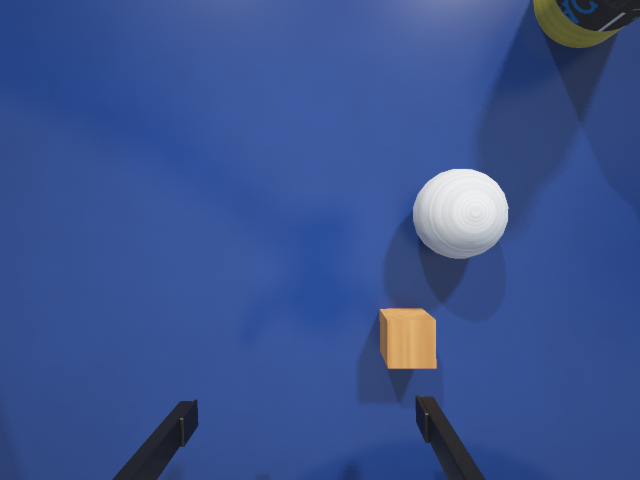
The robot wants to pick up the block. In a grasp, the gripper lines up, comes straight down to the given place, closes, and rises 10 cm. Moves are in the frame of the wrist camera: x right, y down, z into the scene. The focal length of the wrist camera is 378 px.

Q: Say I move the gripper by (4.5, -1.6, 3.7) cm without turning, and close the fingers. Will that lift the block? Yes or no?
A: Yes

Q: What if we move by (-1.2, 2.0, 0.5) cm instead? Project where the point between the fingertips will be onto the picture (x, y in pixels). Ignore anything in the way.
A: (275, 457)

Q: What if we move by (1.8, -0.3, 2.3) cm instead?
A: (351, 379)

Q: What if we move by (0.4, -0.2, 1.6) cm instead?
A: (317, 388)

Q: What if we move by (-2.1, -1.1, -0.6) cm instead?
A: (244, 387)

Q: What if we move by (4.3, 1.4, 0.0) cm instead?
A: (422, 448)

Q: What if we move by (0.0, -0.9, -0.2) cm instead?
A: (305, 388)
